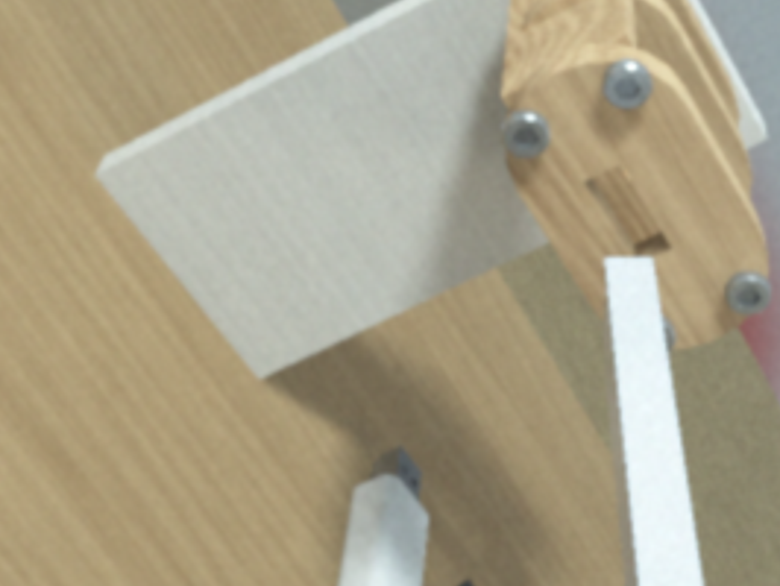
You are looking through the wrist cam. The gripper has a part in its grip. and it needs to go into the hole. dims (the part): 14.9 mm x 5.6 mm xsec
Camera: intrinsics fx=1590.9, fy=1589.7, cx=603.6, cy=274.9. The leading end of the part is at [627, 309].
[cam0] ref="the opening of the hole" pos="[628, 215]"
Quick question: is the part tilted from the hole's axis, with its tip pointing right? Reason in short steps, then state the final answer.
Tip at [627, 309]
30 mm back along its center line: [645, 457]
If it were straight, that would be at [635, 462]
The difference has a component of 10.3 px right
At about 9.37 px/mm, that's 10.3 / 9.37 = 1.1 mm
Its back end leans asin(1.1 / 30) = 2° that way, so its tip points left
Final answer: no
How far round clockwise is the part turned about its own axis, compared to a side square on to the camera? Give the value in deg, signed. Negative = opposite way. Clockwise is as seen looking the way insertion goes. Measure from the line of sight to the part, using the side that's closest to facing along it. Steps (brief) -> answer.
Across its tip, its midline runs from [604, 309] to [650, 308]
Square to the camera, that would run from [604, 311] to [649, 306]
So it's rolled about 7° clockwise
Final answer: 7
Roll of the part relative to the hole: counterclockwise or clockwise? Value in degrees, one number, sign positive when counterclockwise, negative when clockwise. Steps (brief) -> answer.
Across its tip, its midline runs from [604, 309] to [650, 308]
Matched to the hole, that would run from [607, 318] to [647, 299]
So it's rolled about 29° clockwise
Final answer: -29
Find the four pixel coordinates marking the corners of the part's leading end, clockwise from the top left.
[605, 257], [651, 256], [648, 359], [603, 360]
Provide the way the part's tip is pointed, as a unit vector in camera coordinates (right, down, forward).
[-0.05, -0.51, 0.86]
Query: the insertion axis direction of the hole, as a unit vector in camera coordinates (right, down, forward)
[-0.02, -0.53, 0.85]
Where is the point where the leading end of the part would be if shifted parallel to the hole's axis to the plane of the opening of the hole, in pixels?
[622, 209]
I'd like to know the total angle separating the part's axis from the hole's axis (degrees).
2 degrees
